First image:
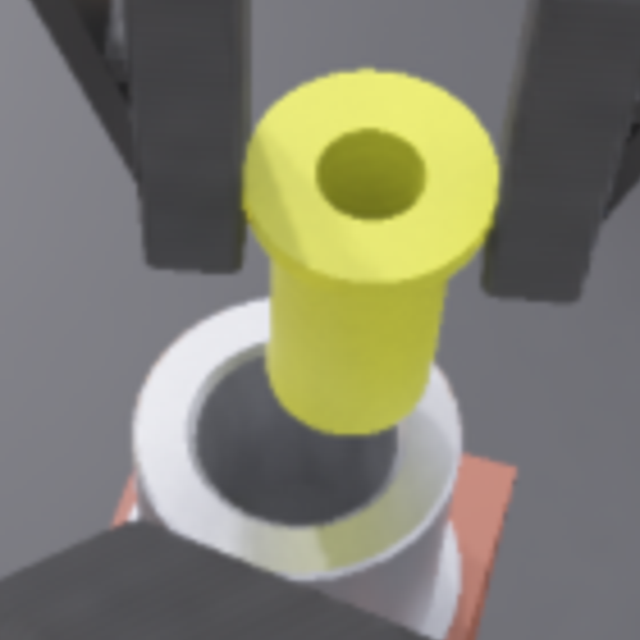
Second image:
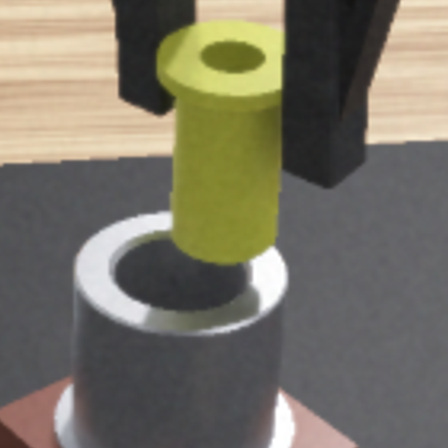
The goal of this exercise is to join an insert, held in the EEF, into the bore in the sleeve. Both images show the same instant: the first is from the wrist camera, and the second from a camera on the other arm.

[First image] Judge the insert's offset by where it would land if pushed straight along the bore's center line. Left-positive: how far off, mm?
-4 mm
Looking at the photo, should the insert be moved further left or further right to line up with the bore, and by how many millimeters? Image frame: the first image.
Further left, 4 mm
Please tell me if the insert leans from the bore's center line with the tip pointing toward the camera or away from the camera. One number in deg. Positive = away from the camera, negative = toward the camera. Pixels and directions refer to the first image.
1.5
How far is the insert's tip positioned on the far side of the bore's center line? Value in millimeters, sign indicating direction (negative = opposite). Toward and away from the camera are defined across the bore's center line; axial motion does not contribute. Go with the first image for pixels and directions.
3
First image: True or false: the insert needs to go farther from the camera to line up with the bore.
False
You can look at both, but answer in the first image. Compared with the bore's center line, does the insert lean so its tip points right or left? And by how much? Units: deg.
0.6° left
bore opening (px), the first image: [296, 431]
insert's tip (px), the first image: [349, 363]
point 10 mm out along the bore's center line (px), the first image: [300, 359]
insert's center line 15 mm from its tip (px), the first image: [362, 249]
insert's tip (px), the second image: [223, 232]
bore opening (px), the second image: [180, 269]
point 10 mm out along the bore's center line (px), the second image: [184, 197]
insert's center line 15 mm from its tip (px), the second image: [229, 123]
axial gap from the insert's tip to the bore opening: 5 mm
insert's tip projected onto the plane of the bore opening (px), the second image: [221, 268]
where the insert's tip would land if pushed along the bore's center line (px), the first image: [345, 399]
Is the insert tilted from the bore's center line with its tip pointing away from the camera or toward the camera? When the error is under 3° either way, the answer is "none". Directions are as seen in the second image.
none
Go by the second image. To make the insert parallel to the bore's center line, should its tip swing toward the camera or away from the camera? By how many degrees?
1.6° toward
